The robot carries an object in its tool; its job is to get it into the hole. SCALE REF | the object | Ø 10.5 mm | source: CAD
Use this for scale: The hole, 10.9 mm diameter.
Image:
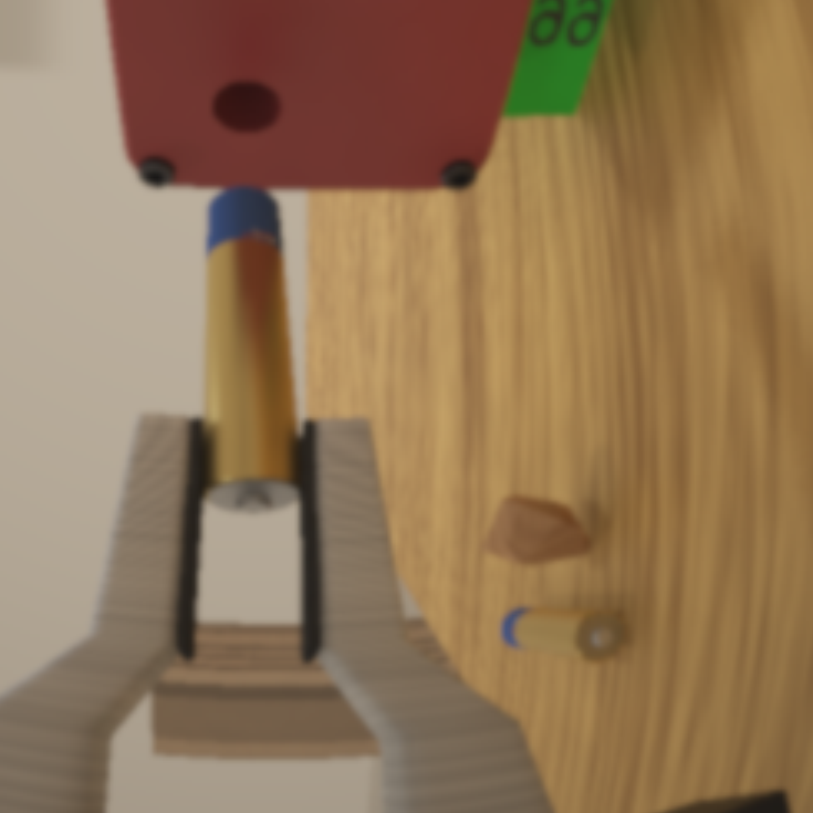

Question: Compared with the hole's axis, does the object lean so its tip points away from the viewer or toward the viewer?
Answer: Away

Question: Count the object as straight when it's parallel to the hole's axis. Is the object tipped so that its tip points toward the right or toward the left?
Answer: Its tip points toward the left.

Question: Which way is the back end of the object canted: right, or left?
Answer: It's canted right.

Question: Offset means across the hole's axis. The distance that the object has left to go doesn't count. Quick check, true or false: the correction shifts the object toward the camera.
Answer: True
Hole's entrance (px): (246, 107)
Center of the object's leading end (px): (243, 210)
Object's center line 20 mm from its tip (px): (247, 322)
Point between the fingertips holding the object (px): (252, 436)
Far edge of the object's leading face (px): (243, 234)
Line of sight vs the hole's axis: 41°
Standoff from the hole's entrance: 17 mm
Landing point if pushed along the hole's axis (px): (246, 132)
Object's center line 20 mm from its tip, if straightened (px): (239, 328)
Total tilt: 5°
